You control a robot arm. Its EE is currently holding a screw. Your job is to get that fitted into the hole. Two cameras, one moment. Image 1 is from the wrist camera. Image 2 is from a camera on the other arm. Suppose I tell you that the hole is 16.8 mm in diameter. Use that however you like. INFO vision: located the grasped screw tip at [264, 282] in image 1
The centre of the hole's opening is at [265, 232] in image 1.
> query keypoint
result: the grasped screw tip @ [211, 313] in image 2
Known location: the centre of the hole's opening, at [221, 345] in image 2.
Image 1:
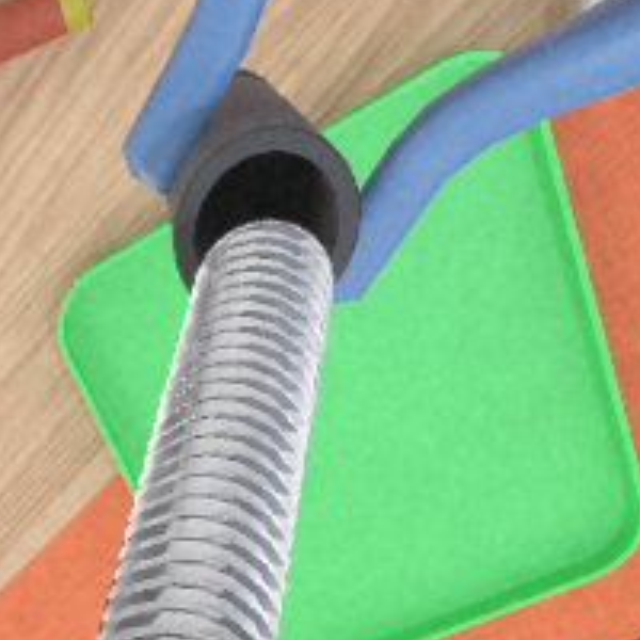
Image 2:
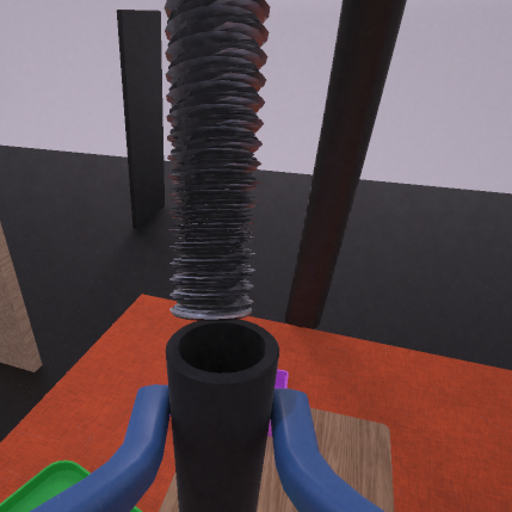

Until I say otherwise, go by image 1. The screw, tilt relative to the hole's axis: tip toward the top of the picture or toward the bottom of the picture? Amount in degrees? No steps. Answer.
18° up

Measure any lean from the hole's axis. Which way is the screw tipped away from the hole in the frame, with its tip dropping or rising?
rising

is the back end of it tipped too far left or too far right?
left

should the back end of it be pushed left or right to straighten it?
right

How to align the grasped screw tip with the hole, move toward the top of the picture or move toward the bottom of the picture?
Up

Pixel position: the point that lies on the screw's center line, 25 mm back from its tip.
[235, 414]

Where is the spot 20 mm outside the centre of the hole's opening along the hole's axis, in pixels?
[284, 271]

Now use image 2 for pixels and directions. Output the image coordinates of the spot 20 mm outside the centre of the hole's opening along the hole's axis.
[224, 242]

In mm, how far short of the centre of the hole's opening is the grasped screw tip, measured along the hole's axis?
4.7 mm

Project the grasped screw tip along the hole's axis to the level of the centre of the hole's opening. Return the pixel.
[210, 334]

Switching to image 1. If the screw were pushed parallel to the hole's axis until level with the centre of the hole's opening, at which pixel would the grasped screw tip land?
[261, 273]
